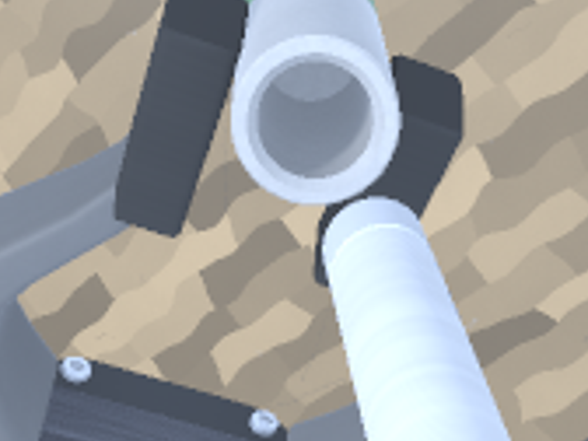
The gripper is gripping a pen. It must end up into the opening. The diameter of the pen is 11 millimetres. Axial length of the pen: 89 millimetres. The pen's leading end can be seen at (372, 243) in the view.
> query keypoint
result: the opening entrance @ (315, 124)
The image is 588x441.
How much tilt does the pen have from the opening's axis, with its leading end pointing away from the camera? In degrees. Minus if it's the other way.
-1
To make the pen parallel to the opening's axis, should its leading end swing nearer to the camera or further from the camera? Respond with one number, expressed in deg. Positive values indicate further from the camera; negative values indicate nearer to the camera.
1
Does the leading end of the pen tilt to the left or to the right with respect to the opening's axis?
left
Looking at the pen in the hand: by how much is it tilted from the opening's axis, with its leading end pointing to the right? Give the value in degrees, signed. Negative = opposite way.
-4
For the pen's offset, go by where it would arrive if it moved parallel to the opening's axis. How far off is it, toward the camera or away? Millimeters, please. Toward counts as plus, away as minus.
-10 mm
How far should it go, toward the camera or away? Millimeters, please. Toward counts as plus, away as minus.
+10 mm
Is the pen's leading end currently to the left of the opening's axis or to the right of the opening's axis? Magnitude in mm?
right, 5 mm
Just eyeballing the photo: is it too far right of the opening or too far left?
It's too far right.
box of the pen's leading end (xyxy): [331, 203, 413, 282]
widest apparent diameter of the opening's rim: 118 px
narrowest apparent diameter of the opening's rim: 117 px
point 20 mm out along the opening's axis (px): (320, 191)
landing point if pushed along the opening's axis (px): (366, 201)
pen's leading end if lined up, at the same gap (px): (318, 162)
